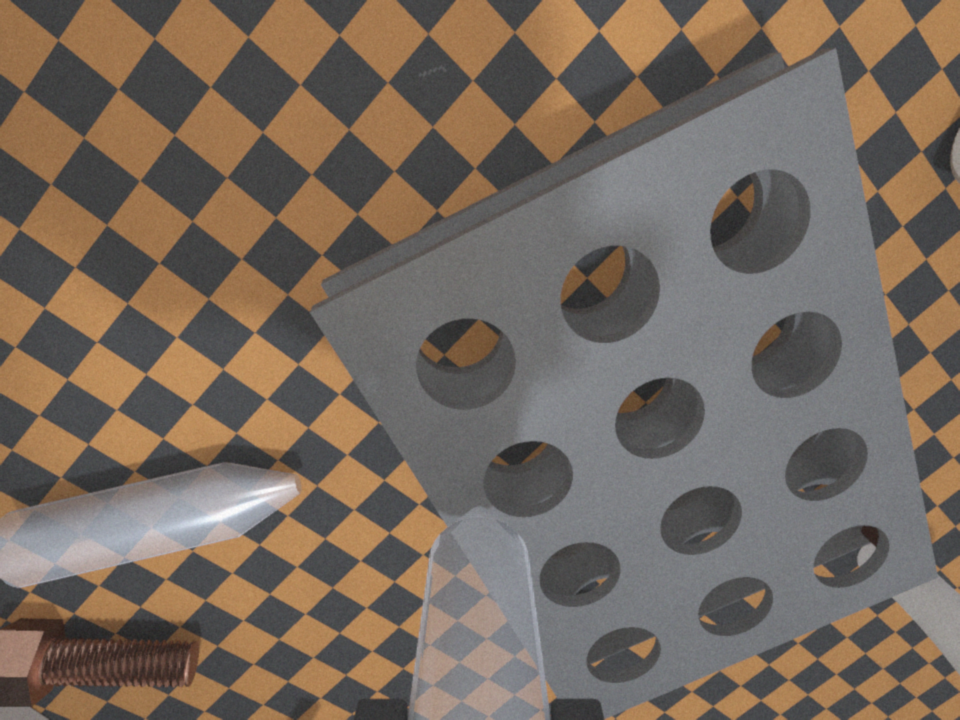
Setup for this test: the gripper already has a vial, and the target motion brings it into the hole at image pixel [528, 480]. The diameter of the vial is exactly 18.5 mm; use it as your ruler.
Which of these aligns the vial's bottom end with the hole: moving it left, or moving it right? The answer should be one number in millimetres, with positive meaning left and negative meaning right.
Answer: -12.1
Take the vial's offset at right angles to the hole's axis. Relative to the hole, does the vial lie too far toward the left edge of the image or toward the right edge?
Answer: It lies too far toward the left edge.
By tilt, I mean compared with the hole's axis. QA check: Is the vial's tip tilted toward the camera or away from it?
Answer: The tip is tilted 10° away from the camera.
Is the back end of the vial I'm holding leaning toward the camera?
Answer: Yes.
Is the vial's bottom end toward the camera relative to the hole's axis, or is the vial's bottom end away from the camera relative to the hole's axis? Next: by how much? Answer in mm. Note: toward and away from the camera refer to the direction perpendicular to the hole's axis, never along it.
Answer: 2.4 mm away
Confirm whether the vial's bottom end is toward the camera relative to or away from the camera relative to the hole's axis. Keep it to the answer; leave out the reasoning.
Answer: Away
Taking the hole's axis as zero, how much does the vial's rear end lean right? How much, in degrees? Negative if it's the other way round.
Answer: -4
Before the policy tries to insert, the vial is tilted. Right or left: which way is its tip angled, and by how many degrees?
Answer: Right, 4 degrees
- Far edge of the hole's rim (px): (536, 515)
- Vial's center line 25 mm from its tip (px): (479, 589)
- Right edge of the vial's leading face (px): (489, 514)
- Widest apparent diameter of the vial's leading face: 22 px
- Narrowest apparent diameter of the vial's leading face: 20 px
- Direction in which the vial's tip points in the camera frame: [0.00, -0.27, 0.96]
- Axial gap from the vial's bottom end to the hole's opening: 4.7 mm
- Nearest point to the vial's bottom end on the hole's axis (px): (532, 493)
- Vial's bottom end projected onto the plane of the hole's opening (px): (476, 502)
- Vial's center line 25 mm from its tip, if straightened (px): (495, 606)
